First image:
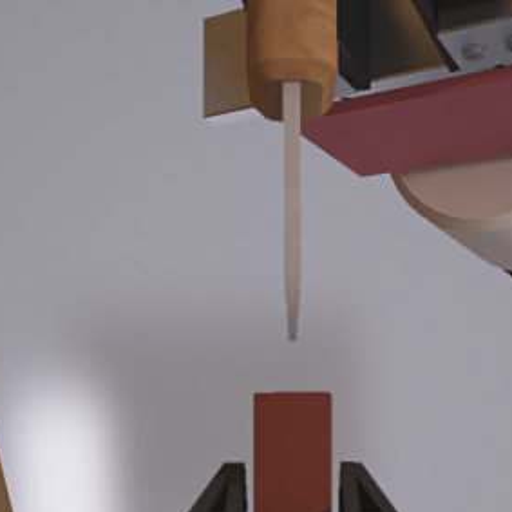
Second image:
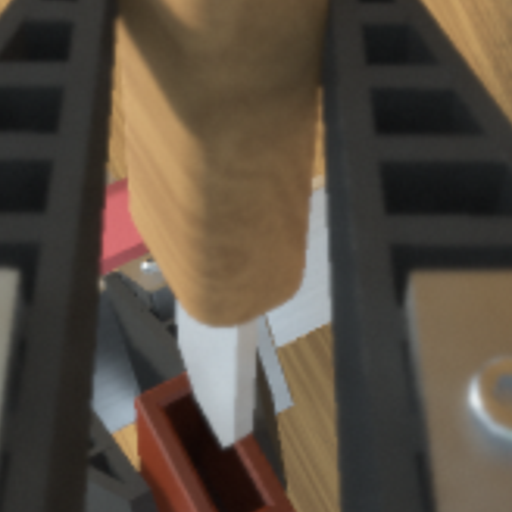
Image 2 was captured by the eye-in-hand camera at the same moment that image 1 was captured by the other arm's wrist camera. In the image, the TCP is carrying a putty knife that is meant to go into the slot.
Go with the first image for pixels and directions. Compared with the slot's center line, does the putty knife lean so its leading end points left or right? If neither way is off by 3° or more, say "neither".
neither

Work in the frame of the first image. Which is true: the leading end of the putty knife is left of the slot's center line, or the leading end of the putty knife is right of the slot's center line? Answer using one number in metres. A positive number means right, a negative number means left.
0.000

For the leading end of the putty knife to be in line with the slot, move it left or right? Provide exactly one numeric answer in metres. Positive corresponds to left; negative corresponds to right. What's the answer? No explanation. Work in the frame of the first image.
0.000

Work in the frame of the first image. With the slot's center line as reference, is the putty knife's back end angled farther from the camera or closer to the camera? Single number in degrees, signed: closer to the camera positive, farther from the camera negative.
0
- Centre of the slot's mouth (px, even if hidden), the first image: [292, 395]
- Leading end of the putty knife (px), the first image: [292, 338]
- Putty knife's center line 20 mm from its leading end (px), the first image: [292, 202]
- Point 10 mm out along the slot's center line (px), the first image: [292, 327]
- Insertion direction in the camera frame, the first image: [0.00, 1.00, 0.00]
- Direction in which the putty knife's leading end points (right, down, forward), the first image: [0.00, 1.00, 0.00]
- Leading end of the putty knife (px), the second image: [213, 419]
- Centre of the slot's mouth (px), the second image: [213, 452]
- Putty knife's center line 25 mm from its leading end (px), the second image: [214, 301]
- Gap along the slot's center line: 0.008 m
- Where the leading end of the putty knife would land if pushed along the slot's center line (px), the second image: [213, 454]
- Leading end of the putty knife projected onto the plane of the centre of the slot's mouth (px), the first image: [293, 395]
